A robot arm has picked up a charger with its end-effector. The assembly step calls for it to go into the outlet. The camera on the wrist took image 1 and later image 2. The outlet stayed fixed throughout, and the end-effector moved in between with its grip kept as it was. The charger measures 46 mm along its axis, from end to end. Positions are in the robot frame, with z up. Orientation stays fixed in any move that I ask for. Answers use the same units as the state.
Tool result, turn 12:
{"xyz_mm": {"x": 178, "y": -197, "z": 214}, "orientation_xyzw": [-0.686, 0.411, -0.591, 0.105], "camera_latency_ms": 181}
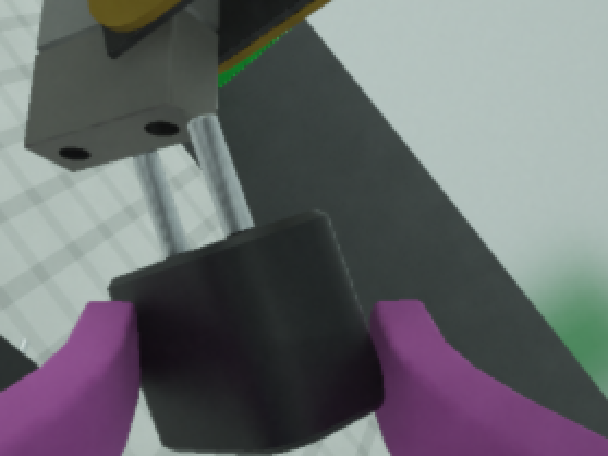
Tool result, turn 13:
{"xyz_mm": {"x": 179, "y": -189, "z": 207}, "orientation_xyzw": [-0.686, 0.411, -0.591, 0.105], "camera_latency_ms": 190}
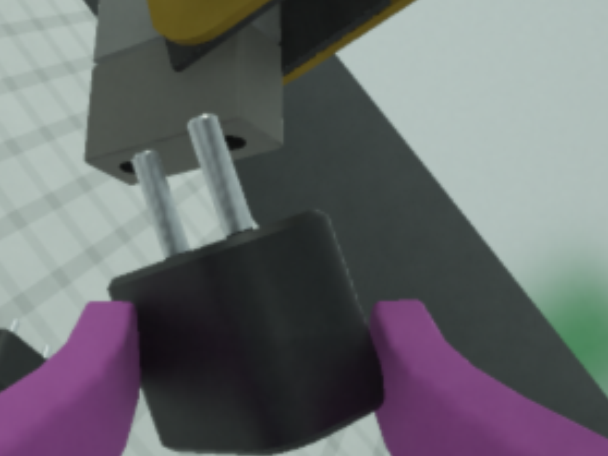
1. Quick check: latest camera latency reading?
190 ms
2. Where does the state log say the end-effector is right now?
{"x": 179, "y": -189, "z": 207}
